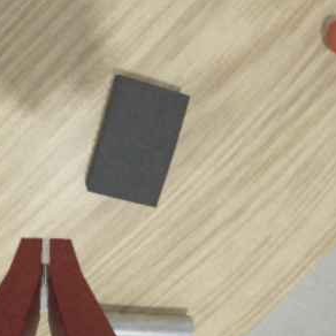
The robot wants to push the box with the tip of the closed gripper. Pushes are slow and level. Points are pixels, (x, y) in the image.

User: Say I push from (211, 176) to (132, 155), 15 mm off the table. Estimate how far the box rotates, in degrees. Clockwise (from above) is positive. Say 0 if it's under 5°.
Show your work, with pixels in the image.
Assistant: In the image, it goes mostly left.
The center of mass is at (136, 141).
The push's line passes below the center of mass.
Pushing left, below the center of mass, turns it clockwise.
Answer: 16
